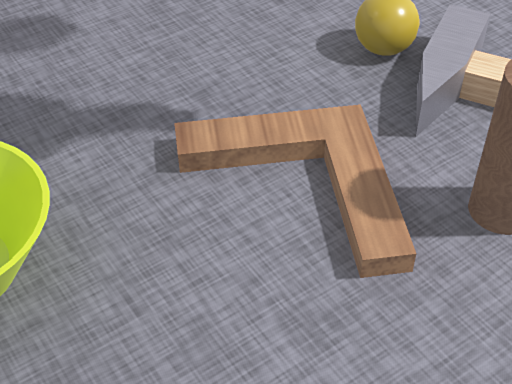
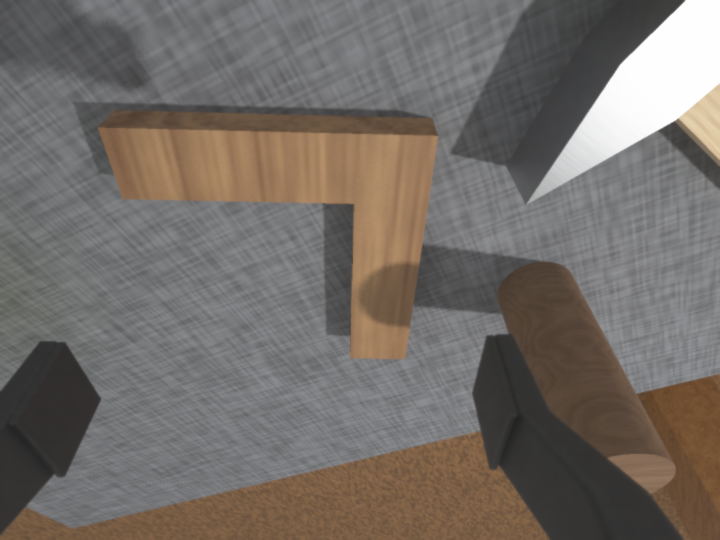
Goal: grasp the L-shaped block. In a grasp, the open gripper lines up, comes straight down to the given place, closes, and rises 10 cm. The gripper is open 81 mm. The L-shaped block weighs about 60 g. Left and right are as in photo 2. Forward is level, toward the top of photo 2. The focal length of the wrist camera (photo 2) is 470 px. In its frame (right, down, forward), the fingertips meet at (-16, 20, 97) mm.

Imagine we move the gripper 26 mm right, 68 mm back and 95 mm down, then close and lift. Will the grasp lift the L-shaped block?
No
